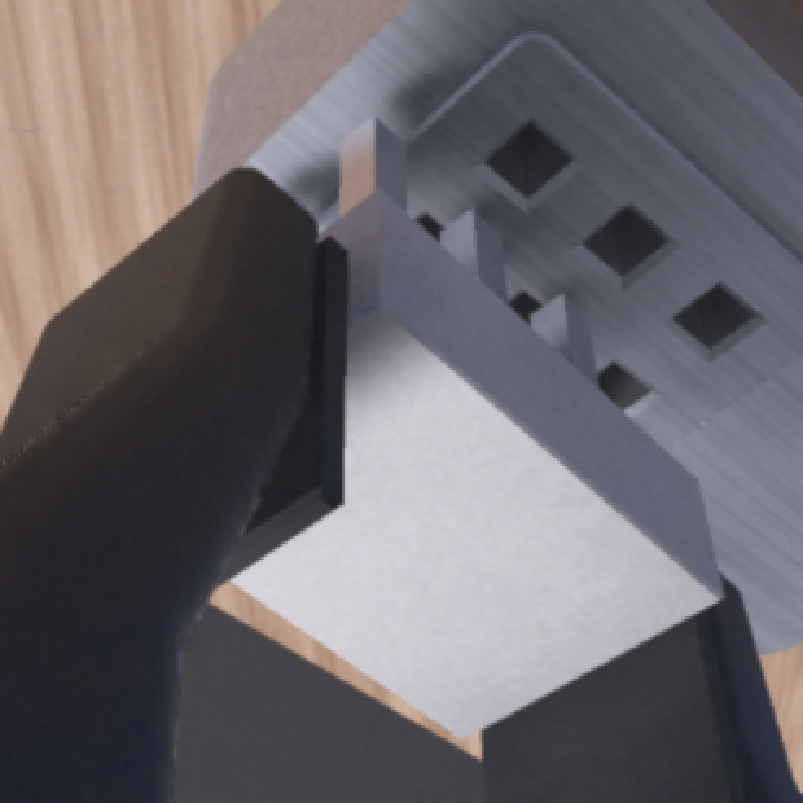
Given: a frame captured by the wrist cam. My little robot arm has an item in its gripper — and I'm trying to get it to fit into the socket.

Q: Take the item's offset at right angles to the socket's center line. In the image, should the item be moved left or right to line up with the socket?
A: Right
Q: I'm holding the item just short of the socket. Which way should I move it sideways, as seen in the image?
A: Right.
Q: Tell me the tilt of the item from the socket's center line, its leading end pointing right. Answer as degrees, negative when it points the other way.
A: 0
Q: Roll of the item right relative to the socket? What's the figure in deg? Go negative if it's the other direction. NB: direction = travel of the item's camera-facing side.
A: 4
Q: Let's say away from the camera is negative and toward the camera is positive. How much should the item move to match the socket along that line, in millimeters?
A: -5 mm
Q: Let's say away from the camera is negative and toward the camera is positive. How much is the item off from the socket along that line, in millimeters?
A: +5 mm
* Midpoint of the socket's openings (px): [573, 288]
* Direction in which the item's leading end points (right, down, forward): [0.00, -0.67, 0.74]
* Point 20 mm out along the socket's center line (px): [597, 445]
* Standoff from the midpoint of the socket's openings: 0.001 m
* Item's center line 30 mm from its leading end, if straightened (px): [425, 525]
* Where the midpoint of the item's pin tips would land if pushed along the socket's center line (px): [416, 262]
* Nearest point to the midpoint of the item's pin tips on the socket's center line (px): [575, 298]
